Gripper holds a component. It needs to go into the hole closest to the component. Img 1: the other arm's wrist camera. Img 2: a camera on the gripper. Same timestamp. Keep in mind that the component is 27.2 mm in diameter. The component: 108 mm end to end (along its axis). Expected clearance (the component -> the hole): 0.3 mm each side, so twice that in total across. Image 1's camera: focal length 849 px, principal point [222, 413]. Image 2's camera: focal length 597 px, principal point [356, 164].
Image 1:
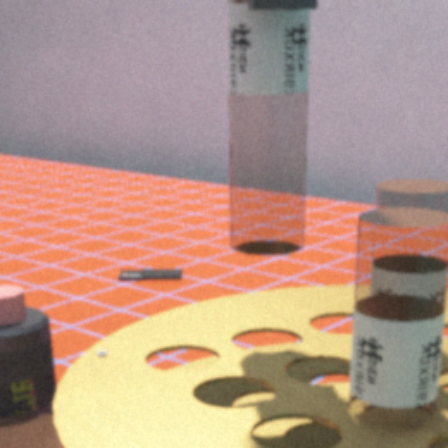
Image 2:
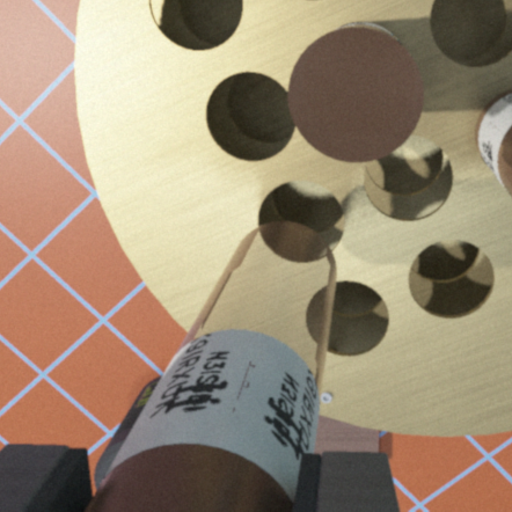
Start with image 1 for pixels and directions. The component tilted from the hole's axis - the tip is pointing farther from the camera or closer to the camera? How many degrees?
0 degrees
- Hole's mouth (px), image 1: [267, 339]
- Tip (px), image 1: [267, 248]
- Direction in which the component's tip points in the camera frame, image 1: [0.02, 0.91, 0.42]
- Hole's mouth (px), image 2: [301, 222]
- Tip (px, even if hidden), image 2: [284, 269]
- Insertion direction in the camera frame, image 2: [0.03, -0.25, 0.97]
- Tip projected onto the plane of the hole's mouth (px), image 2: [301, 222]
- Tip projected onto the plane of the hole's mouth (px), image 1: [266, 339]

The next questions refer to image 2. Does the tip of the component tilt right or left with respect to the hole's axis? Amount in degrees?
0 degrees
